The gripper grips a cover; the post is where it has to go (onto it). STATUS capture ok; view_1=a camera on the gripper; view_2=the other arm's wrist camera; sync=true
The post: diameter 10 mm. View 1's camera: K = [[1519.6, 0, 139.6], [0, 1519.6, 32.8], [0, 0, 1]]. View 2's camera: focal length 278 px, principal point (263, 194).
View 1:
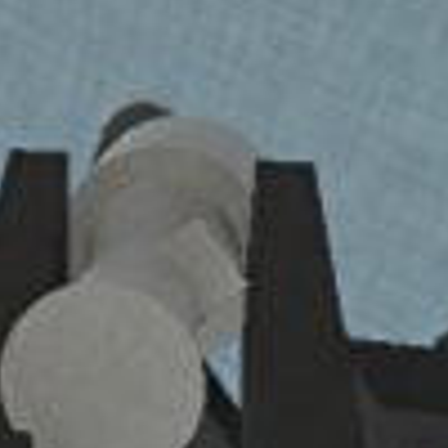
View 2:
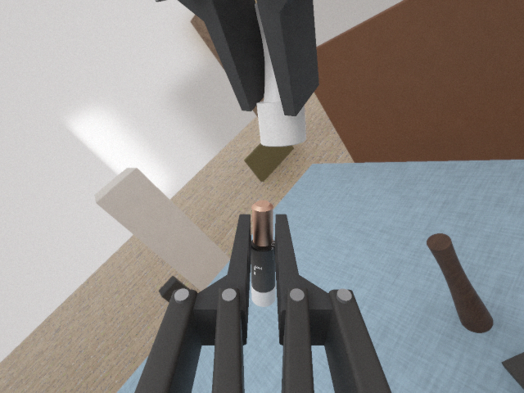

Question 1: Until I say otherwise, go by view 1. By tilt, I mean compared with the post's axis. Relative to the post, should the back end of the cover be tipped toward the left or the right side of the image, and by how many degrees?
Toward the right side, 6.6 degrees

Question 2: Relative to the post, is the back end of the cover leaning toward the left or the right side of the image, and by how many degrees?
Toward the left side, 6.6 degrees

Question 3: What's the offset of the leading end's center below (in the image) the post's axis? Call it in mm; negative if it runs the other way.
-8.1

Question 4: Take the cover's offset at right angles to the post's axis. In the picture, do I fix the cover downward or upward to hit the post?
Fix it downward in the picture.
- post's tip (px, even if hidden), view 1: (132, 223)
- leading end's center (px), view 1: (184, 212)
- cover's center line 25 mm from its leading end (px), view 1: (152, 279)
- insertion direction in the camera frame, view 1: [0.02, -0.11, 0.99]
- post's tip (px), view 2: (262, 203)
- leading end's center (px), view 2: (283, 141)
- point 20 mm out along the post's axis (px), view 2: (262, 163)
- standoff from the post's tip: 28.5 mm
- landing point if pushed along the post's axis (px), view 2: (282, 199)
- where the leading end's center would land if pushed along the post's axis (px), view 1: (183, 156)
